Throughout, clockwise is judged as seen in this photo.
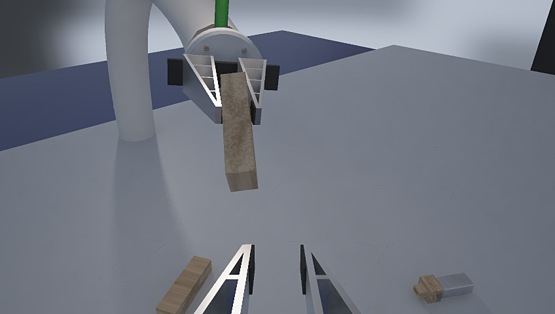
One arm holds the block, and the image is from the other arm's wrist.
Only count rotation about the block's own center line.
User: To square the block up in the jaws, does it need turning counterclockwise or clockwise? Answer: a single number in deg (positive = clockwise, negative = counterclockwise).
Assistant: 14
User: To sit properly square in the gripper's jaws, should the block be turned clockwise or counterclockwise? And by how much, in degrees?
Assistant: clockwise, 14 degrees
